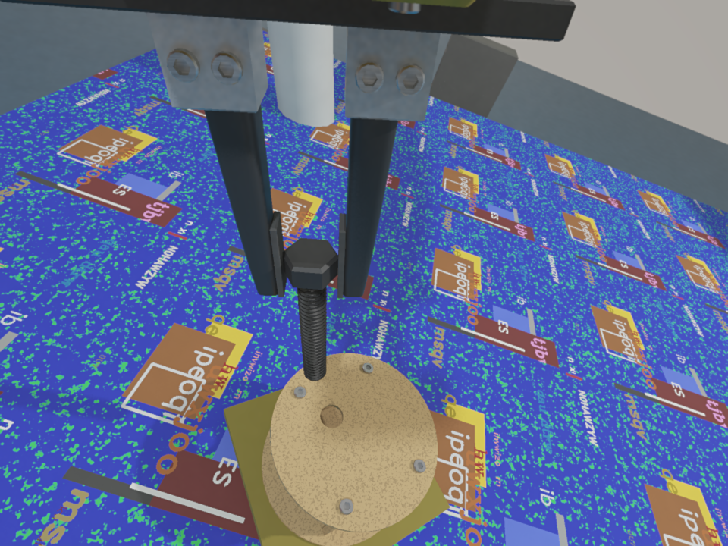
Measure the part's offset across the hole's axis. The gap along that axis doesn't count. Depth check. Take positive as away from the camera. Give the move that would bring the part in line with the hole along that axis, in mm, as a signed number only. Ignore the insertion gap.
-3.6

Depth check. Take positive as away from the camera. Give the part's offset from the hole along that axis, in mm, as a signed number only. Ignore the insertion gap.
+3.6

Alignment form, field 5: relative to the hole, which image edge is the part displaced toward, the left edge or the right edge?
Left edge

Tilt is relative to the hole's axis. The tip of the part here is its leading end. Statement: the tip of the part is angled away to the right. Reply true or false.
true
